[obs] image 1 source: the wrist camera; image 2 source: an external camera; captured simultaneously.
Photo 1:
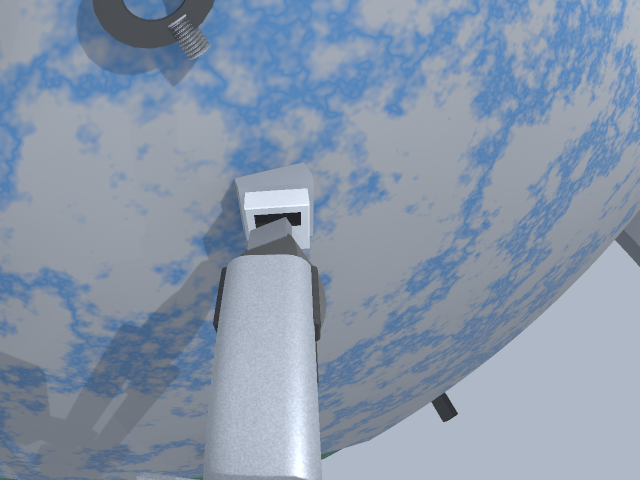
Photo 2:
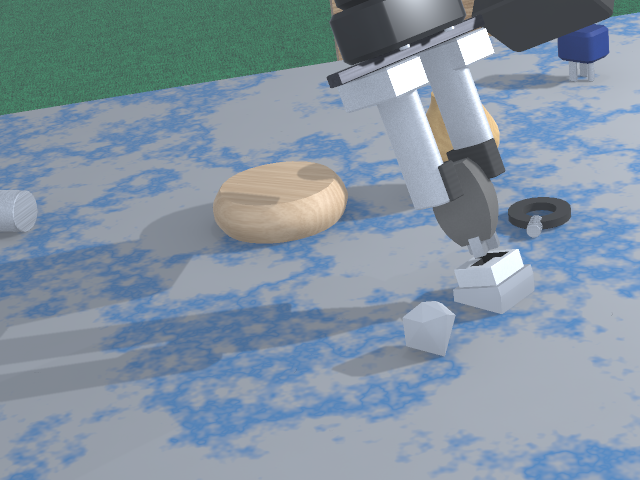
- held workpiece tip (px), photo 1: [277, 236]
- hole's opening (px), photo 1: [278, 230]
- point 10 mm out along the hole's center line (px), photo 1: [279, 249]
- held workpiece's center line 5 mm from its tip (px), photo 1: [277, 245]
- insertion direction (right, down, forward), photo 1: [-0.11, -0.72, 0.68]
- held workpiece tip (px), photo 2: [483, 252]
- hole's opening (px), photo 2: [486, 259]
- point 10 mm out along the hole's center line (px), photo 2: [479, 240]
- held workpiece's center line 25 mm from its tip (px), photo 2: [466, 205]
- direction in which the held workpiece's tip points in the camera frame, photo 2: [0.35, 0.92, 0.14]
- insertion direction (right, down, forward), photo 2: [0.32, 0.92, 0.21]
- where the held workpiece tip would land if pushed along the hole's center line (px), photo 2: [485, 259]
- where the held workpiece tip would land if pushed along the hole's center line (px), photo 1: [277, 230]
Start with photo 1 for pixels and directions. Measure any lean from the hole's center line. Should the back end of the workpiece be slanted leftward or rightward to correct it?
It should be slanted rightward.
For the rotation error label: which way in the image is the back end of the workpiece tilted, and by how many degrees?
Left, 3.9°
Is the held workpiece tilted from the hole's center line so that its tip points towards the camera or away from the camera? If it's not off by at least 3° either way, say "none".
none
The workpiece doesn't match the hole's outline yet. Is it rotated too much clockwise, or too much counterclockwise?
It's rotated too much counterclockwise.
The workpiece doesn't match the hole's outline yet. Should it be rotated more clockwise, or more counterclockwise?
It should be rotated more clockwise.
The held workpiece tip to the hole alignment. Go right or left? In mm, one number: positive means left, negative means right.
-0.6
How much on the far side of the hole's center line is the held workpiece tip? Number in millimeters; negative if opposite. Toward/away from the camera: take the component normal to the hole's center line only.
-0.2
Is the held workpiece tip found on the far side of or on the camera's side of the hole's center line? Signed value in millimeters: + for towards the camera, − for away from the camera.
0.2
